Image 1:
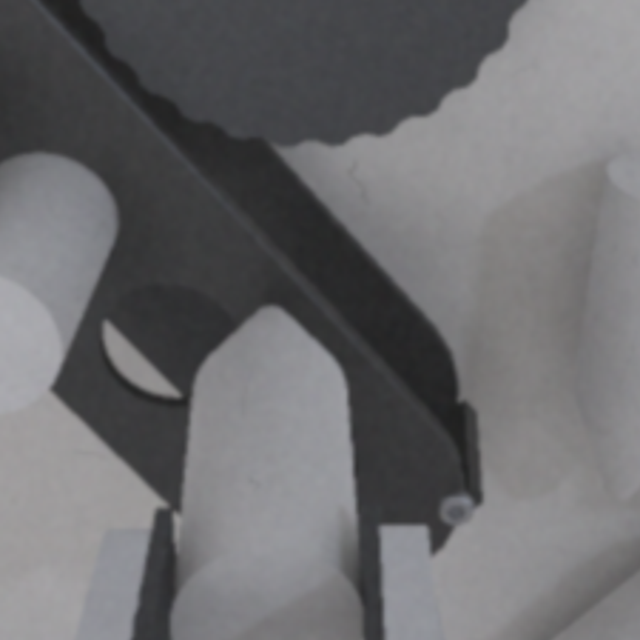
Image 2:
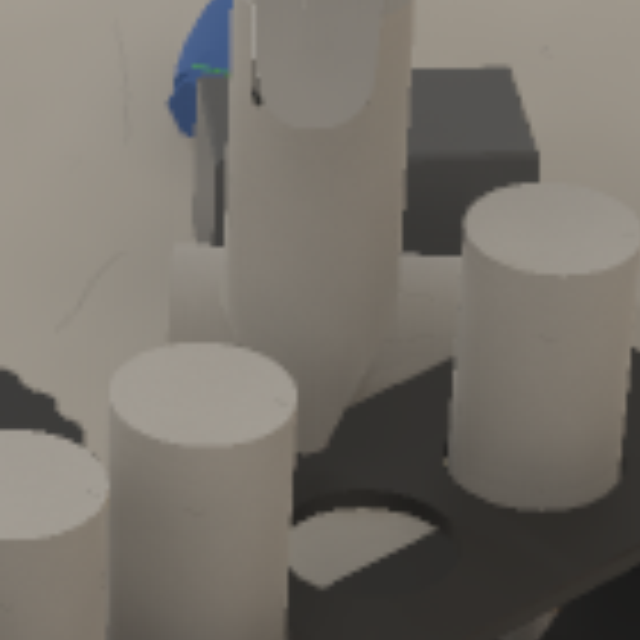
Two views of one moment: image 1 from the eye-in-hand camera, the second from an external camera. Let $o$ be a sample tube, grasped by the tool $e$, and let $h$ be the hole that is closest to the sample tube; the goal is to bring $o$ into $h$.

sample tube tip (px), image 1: (270, 321)
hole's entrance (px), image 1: (170, 346)
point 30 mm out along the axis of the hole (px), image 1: (123, 503)
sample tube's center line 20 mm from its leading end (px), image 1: (269, 420)
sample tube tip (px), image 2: (303, 443)
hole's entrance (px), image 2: (368, 542)
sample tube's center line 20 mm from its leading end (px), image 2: (311, 266)
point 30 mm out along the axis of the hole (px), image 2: (384, 286)
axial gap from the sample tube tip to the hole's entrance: 2.8 mm
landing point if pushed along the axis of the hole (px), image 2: (302, 465)
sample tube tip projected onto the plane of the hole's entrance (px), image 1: (273, 309)
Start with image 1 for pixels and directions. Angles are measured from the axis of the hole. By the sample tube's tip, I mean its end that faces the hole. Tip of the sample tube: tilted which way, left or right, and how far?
5° to the left
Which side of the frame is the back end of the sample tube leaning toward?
Right
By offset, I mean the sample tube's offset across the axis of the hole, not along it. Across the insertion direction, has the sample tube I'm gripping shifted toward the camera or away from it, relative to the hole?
It has shifted toward the camera.
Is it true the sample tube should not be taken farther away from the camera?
No
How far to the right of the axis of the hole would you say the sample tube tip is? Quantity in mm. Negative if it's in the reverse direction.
11.6
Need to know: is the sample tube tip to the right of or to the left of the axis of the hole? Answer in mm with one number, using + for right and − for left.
11.6
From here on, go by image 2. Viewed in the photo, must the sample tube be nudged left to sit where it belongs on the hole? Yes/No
No
